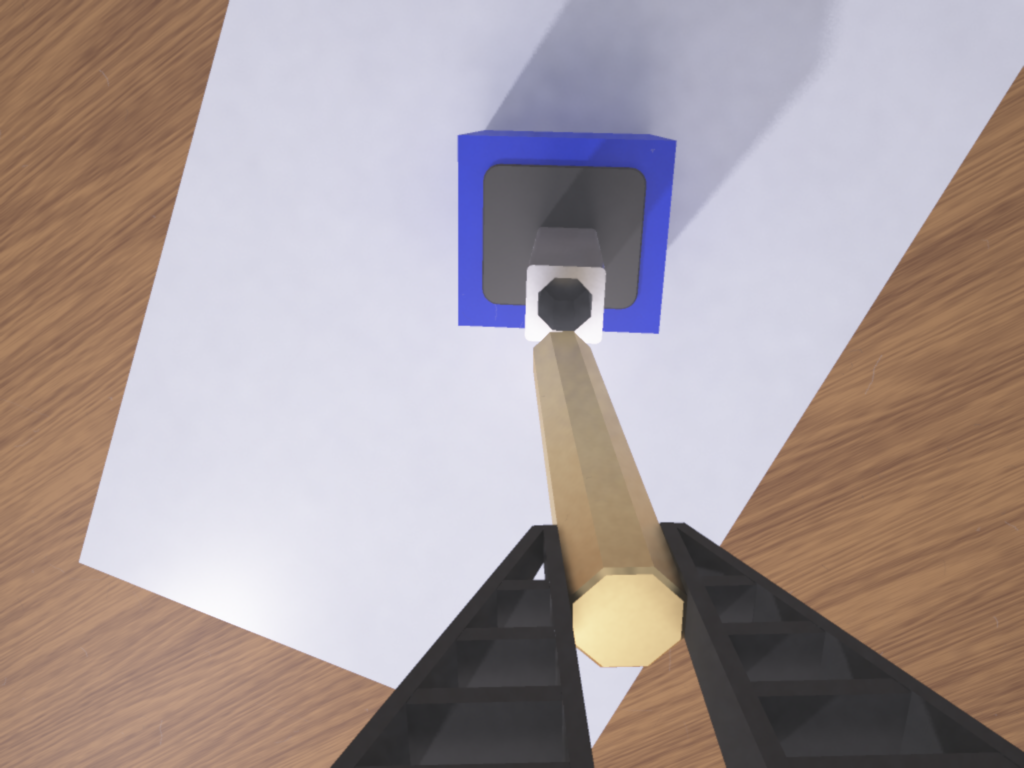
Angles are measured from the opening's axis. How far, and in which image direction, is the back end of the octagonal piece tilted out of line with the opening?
5° to the right
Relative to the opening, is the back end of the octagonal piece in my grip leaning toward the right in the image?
Yes
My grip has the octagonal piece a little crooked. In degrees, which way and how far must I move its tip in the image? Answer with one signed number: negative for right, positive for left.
-5°
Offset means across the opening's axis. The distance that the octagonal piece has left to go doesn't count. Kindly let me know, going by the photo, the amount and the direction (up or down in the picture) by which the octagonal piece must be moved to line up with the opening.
Up, 8 mm
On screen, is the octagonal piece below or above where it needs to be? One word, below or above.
below
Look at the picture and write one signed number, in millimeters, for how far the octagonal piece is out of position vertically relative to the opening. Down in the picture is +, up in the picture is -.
+8 mm
